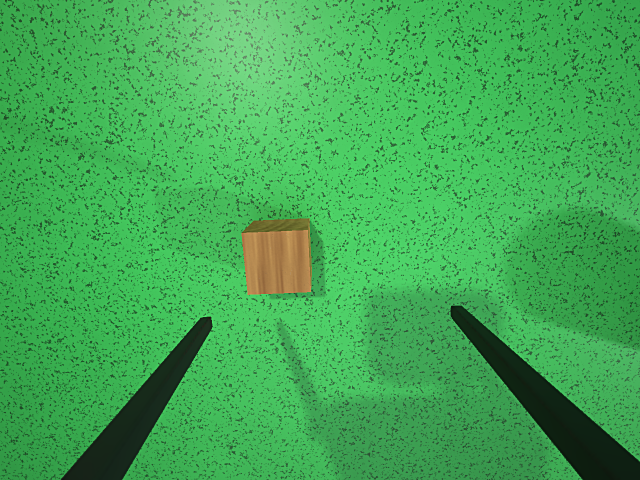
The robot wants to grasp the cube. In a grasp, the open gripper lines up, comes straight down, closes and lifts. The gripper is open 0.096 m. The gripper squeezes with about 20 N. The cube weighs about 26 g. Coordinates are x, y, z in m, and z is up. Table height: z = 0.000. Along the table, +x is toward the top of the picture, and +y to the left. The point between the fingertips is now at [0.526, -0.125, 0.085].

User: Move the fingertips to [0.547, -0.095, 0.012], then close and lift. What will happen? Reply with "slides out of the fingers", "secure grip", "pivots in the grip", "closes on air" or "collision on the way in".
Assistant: secure grip

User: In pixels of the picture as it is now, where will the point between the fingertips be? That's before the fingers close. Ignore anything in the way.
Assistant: [276, 227]

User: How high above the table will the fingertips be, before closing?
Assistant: 0.012 m
